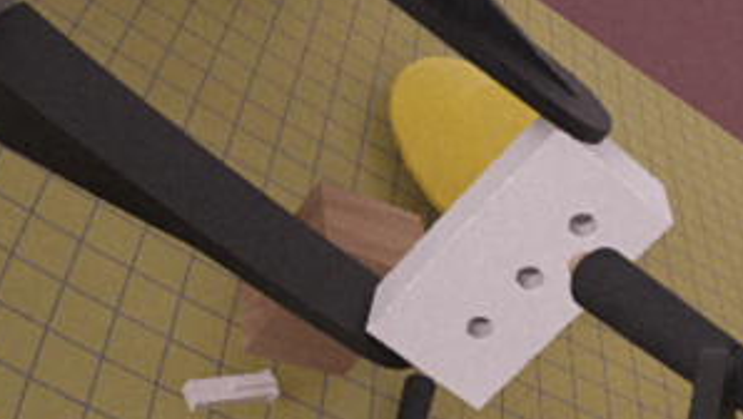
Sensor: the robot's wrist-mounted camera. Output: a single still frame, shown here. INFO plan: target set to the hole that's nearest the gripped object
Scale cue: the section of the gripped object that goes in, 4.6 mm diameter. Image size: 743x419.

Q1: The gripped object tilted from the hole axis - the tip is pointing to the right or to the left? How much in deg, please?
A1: 29 deg left
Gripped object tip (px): (579, 264)
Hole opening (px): (583, 226)
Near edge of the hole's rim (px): (581, 214)
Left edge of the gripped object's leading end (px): (567, 269)
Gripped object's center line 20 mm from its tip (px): (649, 316)
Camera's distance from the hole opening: 18.2 cm
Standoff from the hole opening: 13.9 mm
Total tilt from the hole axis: 29 deg
